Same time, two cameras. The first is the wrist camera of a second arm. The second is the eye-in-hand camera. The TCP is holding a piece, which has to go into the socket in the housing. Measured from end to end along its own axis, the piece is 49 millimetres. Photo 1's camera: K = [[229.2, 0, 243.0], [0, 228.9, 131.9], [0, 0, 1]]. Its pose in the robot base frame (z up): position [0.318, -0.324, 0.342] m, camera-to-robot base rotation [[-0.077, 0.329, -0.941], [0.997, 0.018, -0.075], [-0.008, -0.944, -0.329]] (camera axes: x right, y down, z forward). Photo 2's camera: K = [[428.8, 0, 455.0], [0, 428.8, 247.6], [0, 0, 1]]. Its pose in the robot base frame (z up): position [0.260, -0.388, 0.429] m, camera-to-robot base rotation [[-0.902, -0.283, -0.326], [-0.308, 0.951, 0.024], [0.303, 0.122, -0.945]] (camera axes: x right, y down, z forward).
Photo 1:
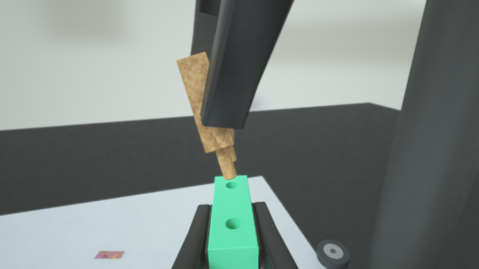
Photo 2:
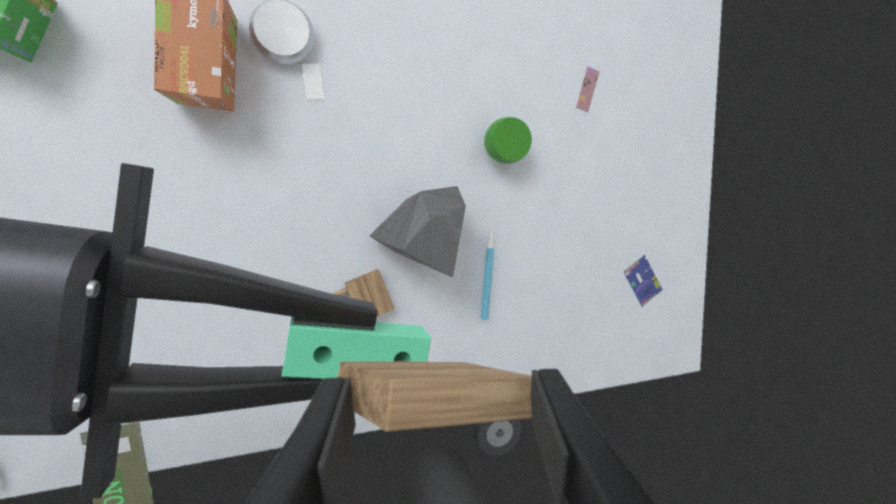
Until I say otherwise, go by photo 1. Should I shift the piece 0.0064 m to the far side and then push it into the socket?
Not yet. That move goes the wrong way. Tilt the piece's back end 15° right and 13° to the near side, pivoting on its leading end. Shift the piece 0.0064 m to the near side. Then push it straight in.
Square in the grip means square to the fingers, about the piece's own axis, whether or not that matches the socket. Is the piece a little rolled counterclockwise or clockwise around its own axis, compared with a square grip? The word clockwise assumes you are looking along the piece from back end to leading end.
clockwise
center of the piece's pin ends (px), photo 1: (231, 168)
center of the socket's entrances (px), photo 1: (232, 201)
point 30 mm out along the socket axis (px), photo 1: (230, 142)
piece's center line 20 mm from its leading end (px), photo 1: (219, 128)
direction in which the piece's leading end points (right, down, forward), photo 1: [0.28, 0.95, 0.11]
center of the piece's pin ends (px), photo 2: (386, 373)
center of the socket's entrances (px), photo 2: (363, 357)
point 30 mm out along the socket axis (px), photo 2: (373, 393)
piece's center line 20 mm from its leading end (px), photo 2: (414, 382)
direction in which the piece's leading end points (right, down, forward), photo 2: [-0.54, 0.11, 0.83]
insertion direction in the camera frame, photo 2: [-0.30, -0.12, 0.94]
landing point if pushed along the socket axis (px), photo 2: (381, 358)
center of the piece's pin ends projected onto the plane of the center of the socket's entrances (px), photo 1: (232, 194)
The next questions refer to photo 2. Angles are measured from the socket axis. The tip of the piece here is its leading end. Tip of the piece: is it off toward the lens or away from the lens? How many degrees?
Away from the lens, 8°
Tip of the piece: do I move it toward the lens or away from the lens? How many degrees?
Toward the lens, 8°
